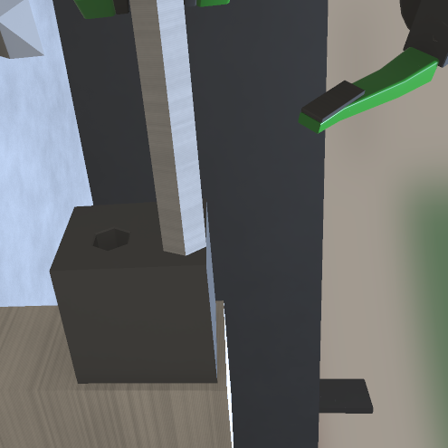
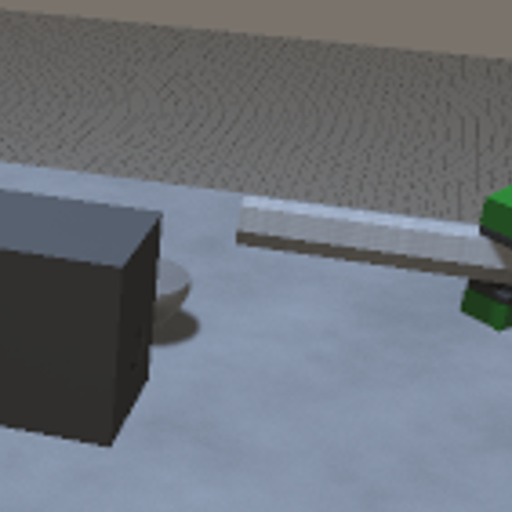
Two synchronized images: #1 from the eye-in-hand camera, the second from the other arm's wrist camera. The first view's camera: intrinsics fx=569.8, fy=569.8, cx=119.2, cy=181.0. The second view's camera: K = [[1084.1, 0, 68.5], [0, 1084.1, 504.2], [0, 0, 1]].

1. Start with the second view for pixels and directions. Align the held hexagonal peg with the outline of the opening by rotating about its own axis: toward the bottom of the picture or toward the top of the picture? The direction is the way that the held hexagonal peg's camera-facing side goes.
Up

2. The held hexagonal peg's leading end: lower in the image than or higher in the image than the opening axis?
Higher

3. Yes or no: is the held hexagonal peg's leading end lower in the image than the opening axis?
No

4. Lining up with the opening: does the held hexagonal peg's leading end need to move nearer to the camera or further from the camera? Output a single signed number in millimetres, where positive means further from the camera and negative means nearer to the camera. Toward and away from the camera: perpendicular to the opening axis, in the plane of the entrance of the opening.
-13.1

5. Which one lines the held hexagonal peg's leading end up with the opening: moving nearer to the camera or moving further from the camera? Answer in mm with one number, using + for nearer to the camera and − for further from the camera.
13.1
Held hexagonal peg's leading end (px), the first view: [184, 241]
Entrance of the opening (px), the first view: [111, 238]
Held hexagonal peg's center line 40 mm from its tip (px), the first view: [160, 38]
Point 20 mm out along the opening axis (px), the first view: [97, 166]
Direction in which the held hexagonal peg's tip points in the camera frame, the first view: [0.15, 0.88, 0.46]
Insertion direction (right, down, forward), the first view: [0.15, 0.88, 0.46]
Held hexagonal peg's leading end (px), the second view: [240, 220]
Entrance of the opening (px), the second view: [137, 349]
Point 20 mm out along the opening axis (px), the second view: [239, 366]
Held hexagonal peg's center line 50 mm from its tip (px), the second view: [504, 257]
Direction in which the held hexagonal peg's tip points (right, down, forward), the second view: [-0.95, -0.20, 0.23]
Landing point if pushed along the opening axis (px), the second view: [173, 210]
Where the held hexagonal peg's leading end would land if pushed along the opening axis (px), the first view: [190, 296]

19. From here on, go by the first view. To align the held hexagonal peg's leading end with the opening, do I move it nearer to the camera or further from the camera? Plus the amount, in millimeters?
Further, 26.2 mm
